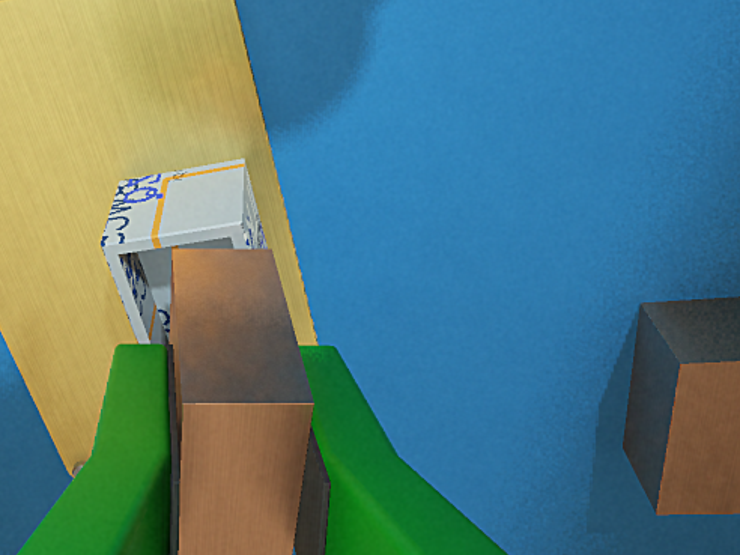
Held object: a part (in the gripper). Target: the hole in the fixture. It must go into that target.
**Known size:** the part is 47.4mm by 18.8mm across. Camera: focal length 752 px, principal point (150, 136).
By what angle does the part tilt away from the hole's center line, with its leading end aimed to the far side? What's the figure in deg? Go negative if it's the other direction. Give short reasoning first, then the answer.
If it were straight, the part would be seen about 44° from end-on
It's seen about 42° from end-on
Its rear end leans 44 - 42 = 2° to the near side, so its leading end points to the far side
Answer: 2

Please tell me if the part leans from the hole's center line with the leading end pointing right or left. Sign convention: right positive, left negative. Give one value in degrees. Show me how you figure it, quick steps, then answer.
Leading end at (215, 346)
30 mm back along its center line: (232, 471)
If it were straight, that would be at (206, 475)
The difference has a component of 25.0 px right
At about 6.07 px/mm, that's 25.0 / 6.07 = 4.1 mm
Its rear end leans asin(4.1 / 30) = 8° that way, so its leading end points left
Answer: -8

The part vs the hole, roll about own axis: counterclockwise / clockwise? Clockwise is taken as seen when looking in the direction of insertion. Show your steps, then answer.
Across its leading end, its midline runs from (169, 346) to (262, 346)
Matched to the hole, that would run from (170, 356) to (261, 335)
So it's rolled about 17° clockwise
Answer: clockwise

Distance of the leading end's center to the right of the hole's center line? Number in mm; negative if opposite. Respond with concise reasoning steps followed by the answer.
Leading end at (215, 346), hole at (205, 344)
Gap along the axis ≈ 4.0 mm
Pushed straight in, it lands at (216, 332)
Its miss has a component of 10.2 px right
Scale that way ≈ 4.85 px/mm
Offset = 10.2 / 4.85 = 2.1 mm
Answer: 2.1
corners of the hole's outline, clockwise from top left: (117, 254), (230, 236), (284, 425), (184, 435)
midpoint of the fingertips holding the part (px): (224, 402)
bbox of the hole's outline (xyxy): [117, 236, 284, 435]
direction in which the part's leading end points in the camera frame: [-0.01, -0.44, 0.90]
